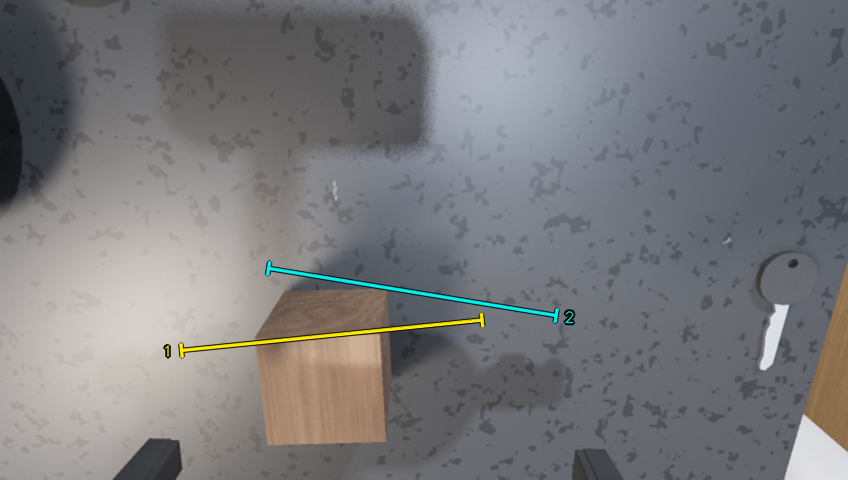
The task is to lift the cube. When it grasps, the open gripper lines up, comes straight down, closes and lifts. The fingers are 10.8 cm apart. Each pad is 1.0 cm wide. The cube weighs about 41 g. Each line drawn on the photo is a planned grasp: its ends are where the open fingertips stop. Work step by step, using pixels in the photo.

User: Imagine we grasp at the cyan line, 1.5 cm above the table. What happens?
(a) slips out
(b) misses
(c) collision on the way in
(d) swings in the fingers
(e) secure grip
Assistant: Open fingertips: (268, 268) and (556, 315)
Way in: clear.
Between the pads: nothing. They close 0.1 cm to the side of it.
Answer: b
